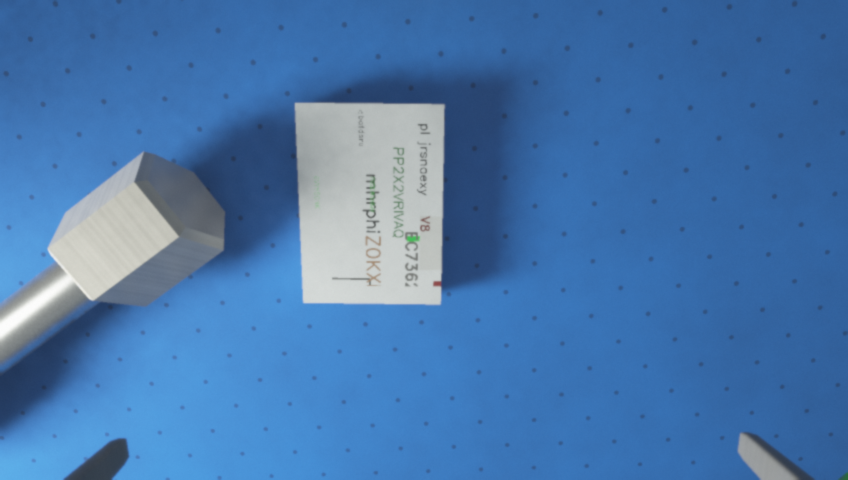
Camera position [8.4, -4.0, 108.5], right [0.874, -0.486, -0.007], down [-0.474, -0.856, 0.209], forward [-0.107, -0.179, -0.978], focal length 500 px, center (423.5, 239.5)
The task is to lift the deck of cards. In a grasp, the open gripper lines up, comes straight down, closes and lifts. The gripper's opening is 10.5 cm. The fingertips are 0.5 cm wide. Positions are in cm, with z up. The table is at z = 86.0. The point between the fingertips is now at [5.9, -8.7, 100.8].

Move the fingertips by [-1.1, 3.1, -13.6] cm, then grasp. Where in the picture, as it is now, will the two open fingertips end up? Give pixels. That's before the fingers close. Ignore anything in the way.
[248, 207] and [493, 204]

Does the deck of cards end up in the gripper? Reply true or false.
true

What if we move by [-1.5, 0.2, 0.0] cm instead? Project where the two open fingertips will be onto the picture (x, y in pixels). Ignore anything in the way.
[50, 476] and [651, 471]
